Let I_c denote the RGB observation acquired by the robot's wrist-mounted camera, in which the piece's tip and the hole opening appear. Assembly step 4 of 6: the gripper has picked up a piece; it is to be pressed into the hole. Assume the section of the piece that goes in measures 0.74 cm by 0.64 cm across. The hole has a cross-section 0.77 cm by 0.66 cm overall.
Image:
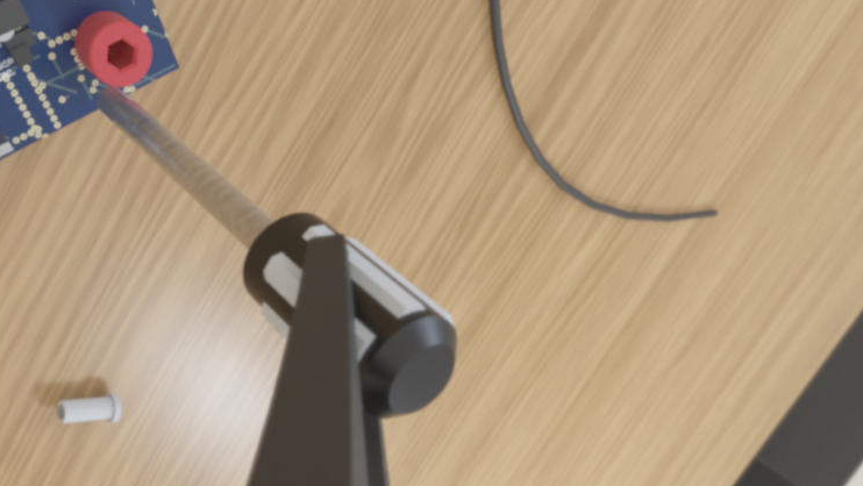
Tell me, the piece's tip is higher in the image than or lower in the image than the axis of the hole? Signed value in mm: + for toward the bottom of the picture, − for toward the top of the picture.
6.6
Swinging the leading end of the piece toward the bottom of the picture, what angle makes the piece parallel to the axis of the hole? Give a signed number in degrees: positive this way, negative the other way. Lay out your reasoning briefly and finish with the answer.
Leading end at [109, 99]
50 mm back along its center line: [209, 188]
If it were straight, that would be at [206, 180]
The difference has a component of 8.9 px toward the bottom of the picture
At about 4.51 px/mm, that's 8.9 / 4.51 = 2.0 mm
Its back end leans asin(2.0 / 50) = 2° that way, so its leading end points toward the top of the picture
=> 2
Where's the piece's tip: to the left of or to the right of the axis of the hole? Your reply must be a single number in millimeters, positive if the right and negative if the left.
-7.6
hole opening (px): [121, 55]
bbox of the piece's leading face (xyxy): [98, 87, 121, 111]
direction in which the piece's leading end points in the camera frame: [-0.60, -0.52, 0.61]
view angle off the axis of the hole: 27 degrees
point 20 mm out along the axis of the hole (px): [156, 80]
